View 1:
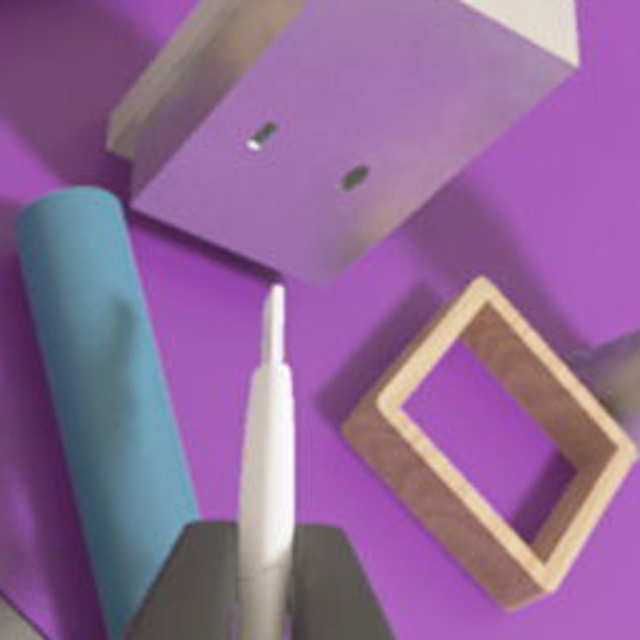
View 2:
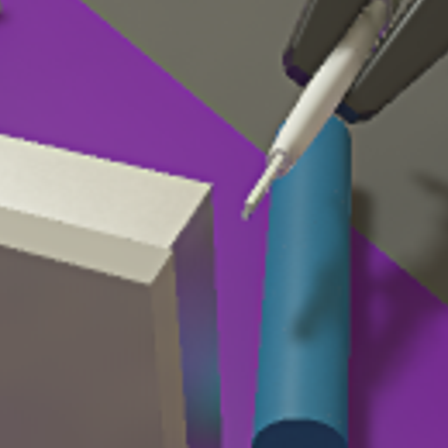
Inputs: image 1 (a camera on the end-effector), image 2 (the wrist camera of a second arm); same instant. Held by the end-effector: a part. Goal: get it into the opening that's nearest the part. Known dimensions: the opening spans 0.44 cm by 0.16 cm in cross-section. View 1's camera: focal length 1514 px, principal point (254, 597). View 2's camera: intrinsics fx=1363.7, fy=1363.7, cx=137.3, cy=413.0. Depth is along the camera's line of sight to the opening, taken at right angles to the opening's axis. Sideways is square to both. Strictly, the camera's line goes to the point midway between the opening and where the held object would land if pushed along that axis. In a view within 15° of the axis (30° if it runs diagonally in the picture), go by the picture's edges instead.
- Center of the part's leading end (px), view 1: (273, 295)
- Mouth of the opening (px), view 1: (263, 135)
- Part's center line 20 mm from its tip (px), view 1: (268, 440)
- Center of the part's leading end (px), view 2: (246, 211)
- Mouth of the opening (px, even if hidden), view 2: (169, 351)
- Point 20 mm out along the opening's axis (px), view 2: (227, 261)
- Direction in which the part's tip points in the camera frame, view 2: [-0.45, 0.70, -0.55]
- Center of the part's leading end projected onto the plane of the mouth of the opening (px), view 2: (169, 331)
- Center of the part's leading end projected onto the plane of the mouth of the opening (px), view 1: (279, 115)
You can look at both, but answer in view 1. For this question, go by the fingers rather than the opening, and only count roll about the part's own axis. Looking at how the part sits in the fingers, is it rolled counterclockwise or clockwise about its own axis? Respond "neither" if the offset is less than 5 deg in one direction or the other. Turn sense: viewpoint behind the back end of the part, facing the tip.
Clockwise
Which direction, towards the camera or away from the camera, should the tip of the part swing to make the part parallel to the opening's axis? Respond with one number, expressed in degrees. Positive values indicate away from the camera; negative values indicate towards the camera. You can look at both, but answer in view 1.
-3
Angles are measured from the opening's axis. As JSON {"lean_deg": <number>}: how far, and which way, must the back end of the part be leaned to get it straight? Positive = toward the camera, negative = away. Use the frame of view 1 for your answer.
{"lean_deg": -3}
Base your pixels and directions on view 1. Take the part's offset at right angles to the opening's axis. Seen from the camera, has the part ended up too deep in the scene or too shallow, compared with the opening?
Too shallow
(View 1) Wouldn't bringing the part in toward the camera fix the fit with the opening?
No
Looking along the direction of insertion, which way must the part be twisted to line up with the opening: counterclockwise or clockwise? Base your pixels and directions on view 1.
clockwise
